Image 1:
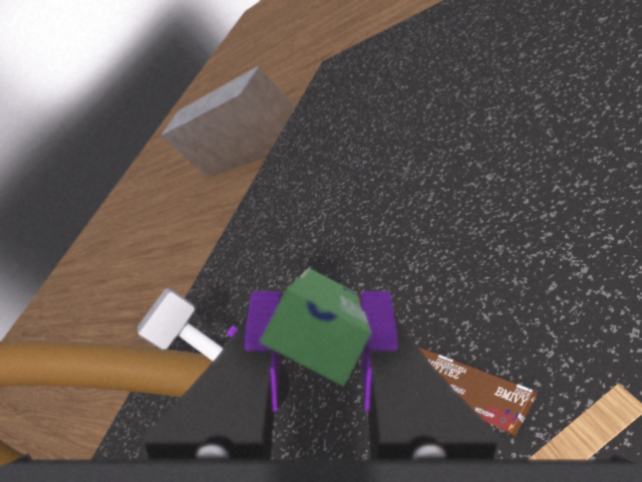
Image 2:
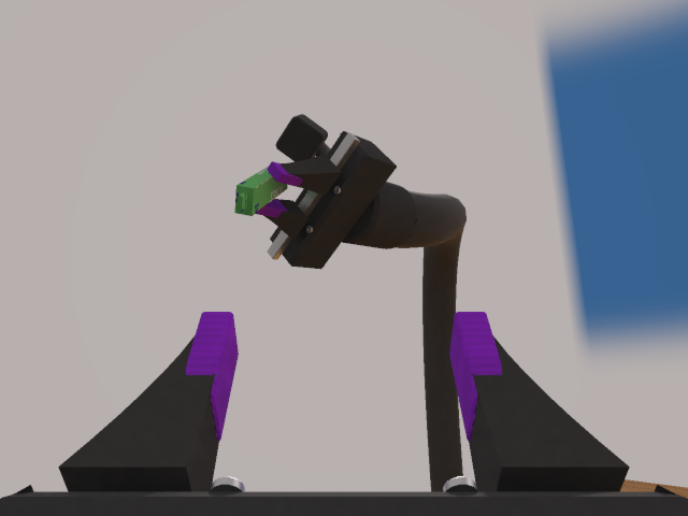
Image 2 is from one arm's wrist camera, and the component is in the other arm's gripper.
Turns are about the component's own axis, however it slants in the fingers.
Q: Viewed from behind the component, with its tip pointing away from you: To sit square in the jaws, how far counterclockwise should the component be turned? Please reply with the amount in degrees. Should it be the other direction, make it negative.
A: 27
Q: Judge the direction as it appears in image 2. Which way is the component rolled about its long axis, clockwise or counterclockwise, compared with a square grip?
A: counterclockwise
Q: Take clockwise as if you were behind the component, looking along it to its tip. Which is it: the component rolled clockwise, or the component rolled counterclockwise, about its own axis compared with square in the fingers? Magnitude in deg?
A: clockwise, 27 deg
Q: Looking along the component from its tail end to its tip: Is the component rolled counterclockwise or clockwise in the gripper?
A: clockwise
